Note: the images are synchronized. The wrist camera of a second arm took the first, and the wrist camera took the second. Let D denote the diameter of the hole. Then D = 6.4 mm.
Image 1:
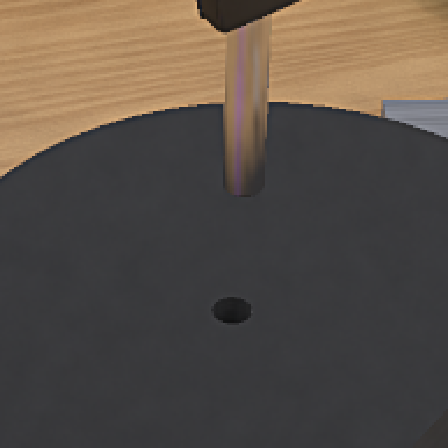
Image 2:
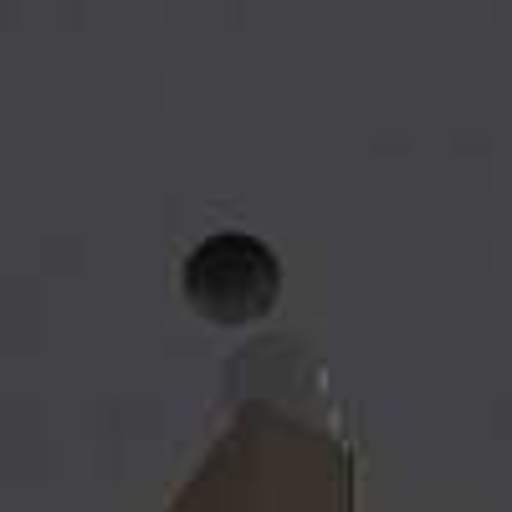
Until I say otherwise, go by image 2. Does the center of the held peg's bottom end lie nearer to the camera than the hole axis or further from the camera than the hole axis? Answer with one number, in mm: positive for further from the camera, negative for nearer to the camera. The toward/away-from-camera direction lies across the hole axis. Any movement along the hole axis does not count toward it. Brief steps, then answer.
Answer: Image 2: tip at x=271, y=380, hole at x=232, y=279
Image 1: tip at x=243, y=187, hole at x=232, y=310
Let g be the gap along the axis, d the offset away from image 2's camera, and s the offset to the right in image 2
s ≈ 0.9 mm
In image 2 it looks 6.2 mm out along the axis: 0.3 g + 0.95 d - 0.01 s = 6.2
In image 1 it looks 18.2 mm out along the axis: 0.76 g - 0.62 d - 0.18 s = 18.2
Solving: g = 23.5 mm, d = -0.9 mm
Answer: -0.9
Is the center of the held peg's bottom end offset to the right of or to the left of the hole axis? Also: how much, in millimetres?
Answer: Right, 0.9 mm
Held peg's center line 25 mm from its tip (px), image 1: x=248, y=39
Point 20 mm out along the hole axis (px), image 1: x=235, y=208
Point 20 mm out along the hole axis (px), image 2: x=254, y=379
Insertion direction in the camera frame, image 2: [-0.12, -0.42, 0.90]
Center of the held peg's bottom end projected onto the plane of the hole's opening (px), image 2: x=242, y=263
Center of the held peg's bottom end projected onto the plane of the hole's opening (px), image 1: x=239, y=308
